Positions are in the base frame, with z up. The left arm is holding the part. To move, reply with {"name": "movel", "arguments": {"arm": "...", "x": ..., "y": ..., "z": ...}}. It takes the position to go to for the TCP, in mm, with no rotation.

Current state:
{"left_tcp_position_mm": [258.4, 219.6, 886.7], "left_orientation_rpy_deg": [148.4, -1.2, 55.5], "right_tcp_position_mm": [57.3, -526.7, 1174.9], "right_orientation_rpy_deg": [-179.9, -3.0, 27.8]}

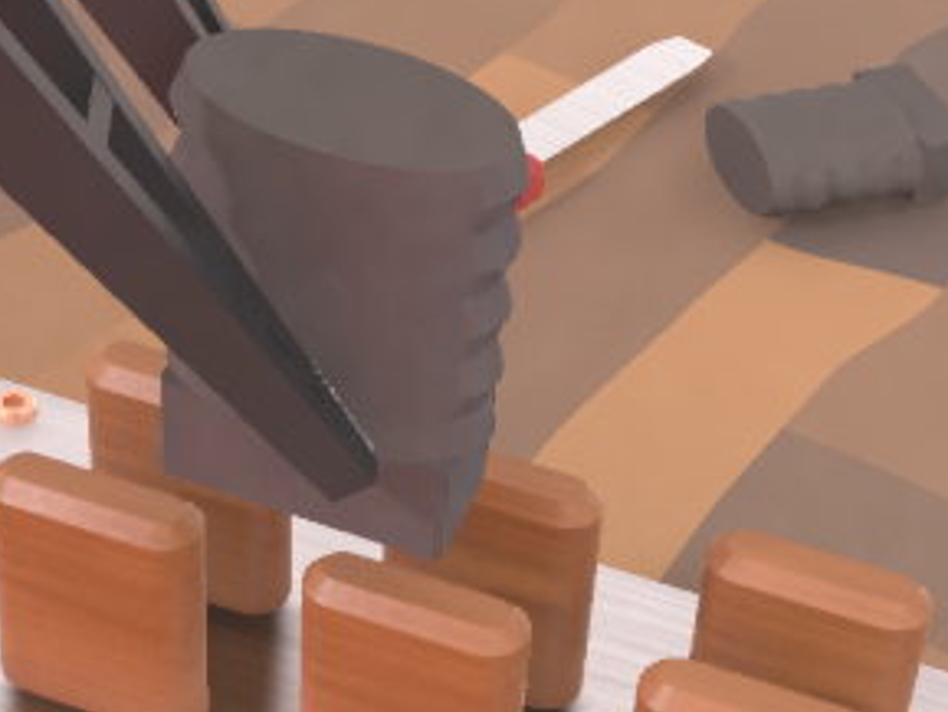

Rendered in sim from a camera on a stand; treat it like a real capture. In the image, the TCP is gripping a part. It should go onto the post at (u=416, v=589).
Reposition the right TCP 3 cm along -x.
{"name": "movel", "arguments": {"arm": "right", "x": 27.3, "y": -526.7, "z": 1174.9}}
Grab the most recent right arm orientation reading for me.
[-179.9, -3.0, 27.8]
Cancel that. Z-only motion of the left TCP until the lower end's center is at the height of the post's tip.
{"name": "movel", "arguments": {"arm": "left", "x": 258.4, "y": 219.6, "z": 876.1}}
